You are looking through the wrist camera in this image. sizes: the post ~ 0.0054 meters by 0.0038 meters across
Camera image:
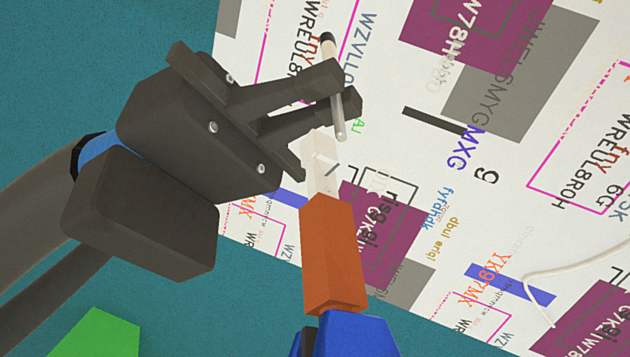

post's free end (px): [341, 138]
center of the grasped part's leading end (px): [317, 140]
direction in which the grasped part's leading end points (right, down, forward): [-0.07, -0.76, 0.64]
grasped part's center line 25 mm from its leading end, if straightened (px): [321, 194]
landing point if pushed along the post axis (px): [316, 136]

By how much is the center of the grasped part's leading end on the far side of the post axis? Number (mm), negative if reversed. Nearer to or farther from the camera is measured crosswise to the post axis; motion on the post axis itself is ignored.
-2.9

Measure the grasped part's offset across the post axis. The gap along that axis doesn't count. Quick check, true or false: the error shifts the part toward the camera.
True

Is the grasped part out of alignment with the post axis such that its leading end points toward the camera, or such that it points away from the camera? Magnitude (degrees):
0°

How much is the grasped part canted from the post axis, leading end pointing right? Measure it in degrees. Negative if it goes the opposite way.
-1

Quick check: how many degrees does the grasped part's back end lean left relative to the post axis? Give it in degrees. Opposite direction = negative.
-1

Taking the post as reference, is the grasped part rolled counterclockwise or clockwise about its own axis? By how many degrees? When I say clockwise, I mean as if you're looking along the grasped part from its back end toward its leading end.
23° counterclockwise
